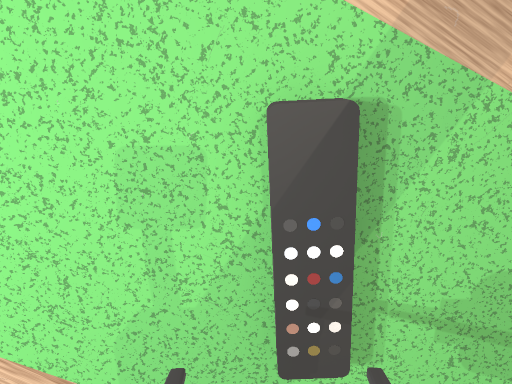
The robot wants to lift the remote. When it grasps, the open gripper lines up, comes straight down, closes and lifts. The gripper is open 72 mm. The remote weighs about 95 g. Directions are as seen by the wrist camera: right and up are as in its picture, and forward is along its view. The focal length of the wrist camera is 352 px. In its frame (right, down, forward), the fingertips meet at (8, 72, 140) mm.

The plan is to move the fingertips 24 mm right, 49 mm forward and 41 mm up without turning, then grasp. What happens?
It's held firmly, and lifts cleanly.
